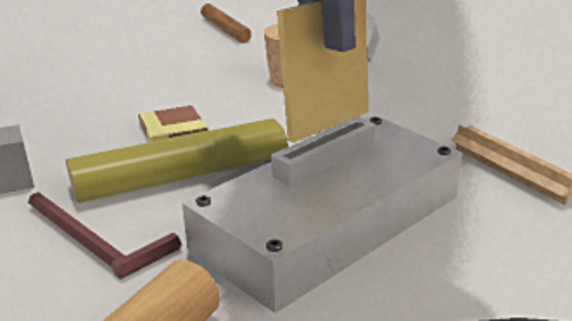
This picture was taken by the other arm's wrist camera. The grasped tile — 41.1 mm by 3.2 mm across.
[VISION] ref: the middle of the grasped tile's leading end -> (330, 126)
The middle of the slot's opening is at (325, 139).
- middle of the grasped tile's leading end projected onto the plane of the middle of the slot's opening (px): (329, 139)

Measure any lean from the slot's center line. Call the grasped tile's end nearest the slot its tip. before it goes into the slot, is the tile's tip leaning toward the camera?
yes

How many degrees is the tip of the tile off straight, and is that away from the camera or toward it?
5°, toward the camera
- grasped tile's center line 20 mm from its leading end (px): (327, 76)

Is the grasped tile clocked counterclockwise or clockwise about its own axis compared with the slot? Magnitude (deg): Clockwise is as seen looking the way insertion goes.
2° clockwise

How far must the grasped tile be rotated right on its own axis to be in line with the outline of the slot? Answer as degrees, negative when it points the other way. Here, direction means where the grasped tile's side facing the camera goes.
2
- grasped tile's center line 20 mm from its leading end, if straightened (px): (331, 78)
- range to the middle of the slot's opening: 28.1 cm
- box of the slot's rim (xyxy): [282, 120, 365, 159]
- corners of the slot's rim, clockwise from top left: (282, 155), (357, 120), (365, 124), (290, 159)
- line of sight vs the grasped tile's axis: 68°

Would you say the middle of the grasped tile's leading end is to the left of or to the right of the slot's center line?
right

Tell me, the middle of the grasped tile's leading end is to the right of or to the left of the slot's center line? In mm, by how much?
1.7 mm right

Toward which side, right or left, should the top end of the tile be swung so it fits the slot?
right
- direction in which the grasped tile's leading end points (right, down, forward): [0.03, 0.88, 0.48]

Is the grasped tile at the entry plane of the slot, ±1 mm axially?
no

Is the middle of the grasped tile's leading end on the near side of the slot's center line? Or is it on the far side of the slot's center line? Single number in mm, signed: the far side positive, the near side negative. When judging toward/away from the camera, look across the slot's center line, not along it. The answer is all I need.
-0.2
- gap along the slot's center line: 5.8 mm
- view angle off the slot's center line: 62°
